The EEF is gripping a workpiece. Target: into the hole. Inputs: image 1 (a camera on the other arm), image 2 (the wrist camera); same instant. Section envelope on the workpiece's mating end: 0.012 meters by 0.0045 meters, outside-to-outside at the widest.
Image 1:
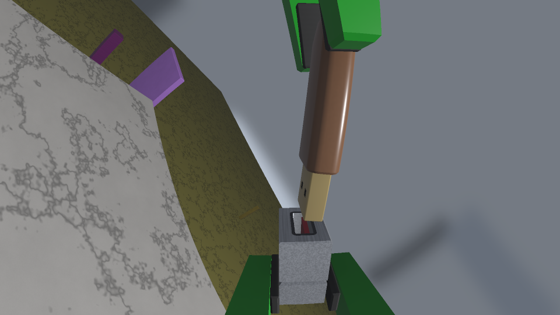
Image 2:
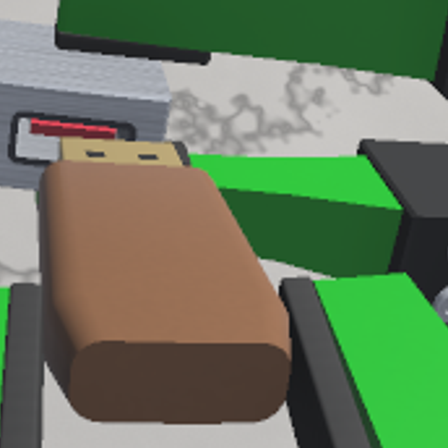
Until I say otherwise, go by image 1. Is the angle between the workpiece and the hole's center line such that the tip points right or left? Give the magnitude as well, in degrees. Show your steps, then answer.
Tip at (308, 210)
30 mm back along its center line: (327, 88)
If it were straight, that would be at (311, 86)
The difference has a component of 15.6 px right
At about 4.38 px/mm, that's 15.6 / 4.38 = 3.6 mm
Its tail end leans asin(3.6 / 30) = 7° that way, so its tip points left
Final answer: 7° left

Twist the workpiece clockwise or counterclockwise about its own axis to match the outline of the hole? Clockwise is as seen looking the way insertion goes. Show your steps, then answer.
Across its tip, its midline runs from (300, 209) to (317, 210)
Matched to the hole, that would run from (300, 209) to (317, 211)
So it's rolled about 2° counterclockwise
Final answer: clockwise

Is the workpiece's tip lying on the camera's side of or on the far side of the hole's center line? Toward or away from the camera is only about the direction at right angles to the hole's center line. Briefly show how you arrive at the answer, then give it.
Image 1: tip at (308, 210), hole at (302, 222)
Image 2: tip at (114, 159), hole at (72, 143)
Let g be the gap along the axis, d the offset away from image 1's camera, and s the offset to the right in image 1
s ≈ 1.6 mm
In image 1 it looks 3.1 mm out along the axis: 0.88 g + 0.48 d - 0.01 s = 3.1
In image 2 it looks 4.4 mm across the axis (right is positive): -0.95 d + 0.3 s = 4.4
Solving: g = 5.8 mm, d = -4.1 mm
Final answer: camera's side

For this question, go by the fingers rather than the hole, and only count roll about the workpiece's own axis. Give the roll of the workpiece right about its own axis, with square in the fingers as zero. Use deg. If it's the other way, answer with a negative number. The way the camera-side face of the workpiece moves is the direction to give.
-5

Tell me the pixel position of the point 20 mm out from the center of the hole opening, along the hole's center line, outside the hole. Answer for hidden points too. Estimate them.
(304, 151)

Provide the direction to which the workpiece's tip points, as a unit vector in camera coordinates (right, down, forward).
[-0.12, 0.97, 0.22]

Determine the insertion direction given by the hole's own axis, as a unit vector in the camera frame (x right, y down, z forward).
[0.00, 0.98, 0.21]

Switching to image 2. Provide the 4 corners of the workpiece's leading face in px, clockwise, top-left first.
(59, 136), (173, 142), (168, 182), (56, 176)

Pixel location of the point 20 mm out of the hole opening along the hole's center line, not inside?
(76, 228)

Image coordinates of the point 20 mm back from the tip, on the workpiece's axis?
(134, 228)

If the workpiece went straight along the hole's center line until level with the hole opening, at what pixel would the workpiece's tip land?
(111, 138)

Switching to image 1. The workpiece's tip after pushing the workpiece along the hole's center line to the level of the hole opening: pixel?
(307, 229)
